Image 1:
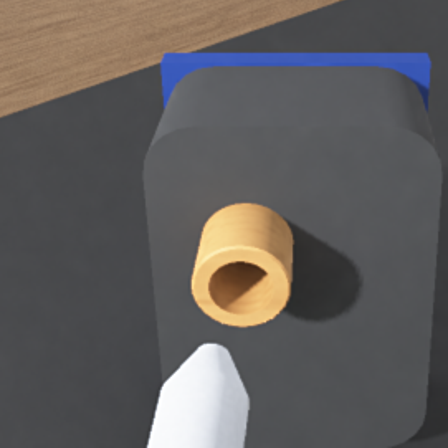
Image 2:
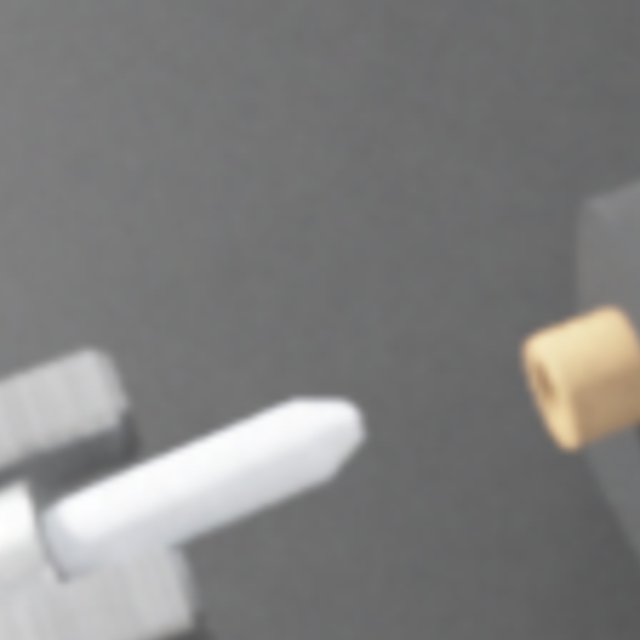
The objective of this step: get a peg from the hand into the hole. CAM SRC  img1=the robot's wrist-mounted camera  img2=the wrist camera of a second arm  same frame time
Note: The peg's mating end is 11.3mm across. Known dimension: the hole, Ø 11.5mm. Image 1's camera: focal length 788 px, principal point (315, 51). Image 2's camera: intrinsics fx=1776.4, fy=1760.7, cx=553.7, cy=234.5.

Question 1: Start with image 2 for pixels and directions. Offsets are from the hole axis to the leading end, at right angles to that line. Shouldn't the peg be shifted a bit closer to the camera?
No
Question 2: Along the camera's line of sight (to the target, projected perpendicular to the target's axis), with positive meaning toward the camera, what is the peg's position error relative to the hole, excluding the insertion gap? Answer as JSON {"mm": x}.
{"mm": 10.7}
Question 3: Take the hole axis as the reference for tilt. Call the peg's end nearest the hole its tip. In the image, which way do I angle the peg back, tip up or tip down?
Tip down
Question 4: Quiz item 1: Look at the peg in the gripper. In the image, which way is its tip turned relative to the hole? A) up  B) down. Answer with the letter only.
A
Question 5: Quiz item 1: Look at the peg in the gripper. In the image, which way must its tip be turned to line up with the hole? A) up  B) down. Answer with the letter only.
B
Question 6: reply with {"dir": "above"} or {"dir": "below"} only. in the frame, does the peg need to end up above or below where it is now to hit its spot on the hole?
{"dir": "below"}
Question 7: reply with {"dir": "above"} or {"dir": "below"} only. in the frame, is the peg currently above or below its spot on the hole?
{"dir": "above"}
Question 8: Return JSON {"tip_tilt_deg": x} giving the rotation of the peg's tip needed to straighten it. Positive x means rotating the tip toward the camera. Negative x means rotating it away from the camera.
{"tip_tilt_deg": -9}
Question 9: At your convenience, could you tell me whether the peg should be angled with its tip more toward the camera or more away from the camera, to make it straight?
Away
